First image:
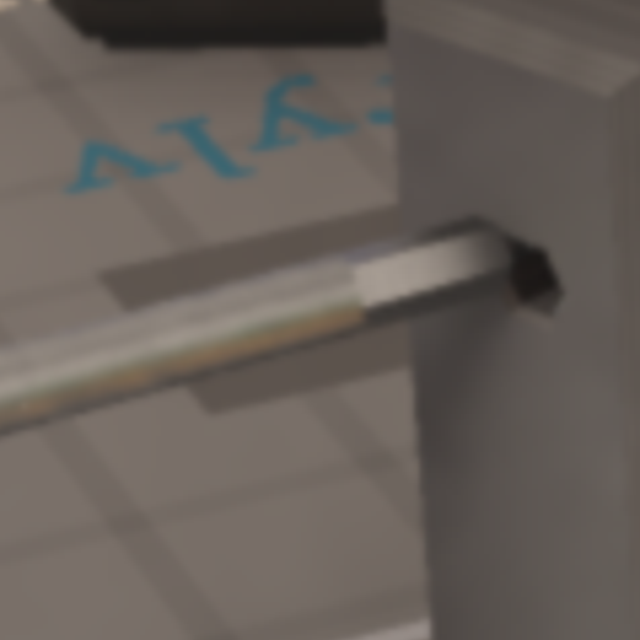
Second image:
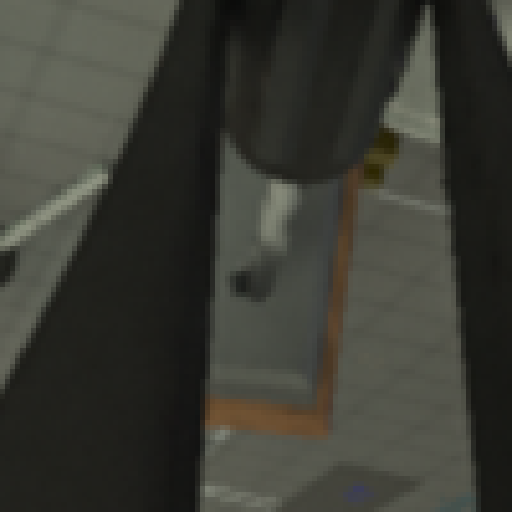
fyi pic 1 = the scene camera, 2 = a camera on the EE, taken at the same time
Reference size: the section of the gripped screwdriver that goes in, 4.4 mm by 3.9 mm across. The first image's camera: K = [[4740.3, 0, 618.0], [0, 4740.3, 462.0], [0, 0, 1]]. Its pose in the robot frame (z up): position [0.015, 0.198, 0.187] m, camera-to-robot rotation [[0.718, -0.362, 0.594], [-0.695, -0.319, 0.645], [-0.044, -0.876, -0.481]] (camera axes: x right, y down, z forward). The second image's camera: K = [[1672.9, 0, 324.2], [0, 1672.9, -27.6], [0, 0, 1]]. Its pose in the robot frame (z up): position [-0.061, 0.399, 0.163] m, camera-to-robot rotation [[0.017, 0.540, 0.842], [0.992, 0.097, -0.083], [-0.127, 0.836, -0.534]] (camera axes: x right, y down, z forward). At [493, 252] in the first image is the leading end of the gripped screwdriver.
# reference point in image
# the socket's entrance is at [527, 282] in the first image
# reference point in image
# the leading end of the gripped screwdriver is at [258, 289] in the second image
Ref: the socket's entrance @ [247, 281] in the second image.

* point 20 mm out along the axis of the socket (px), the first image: [260, 418]
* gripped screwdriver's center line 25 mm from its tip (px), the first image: [99, 364]
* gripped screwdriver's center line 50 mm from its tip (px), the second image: [288, 165]
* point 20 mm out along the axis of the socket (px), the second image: [231, 223]
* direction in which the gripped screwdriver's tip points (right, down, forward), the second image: [-0.10, 0.46, 0.88]
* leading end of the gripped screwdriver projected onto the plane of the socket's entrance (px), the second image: [259, 291]
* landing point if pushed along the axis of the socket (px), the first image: [499, 249]
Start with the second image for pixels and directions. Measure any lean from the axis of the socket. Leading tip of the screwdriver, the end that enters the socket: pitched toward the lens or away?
Away
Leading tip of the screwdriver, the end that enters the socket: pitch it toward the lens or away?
Toward the lens
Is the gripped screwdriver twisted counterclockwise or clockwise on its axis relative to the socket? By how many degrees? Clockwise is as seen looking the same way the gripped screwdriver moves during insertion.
counterclockwise, 4°
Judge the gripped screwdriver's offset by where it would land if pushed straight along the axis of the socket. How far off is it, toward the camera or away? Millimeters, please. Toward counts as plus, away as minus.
+2 mm
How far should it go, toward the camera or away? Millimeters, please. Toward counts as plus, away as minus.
-2 mm
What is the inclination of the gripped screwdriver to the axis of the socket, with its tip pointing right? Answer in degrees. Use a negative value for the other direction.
-8
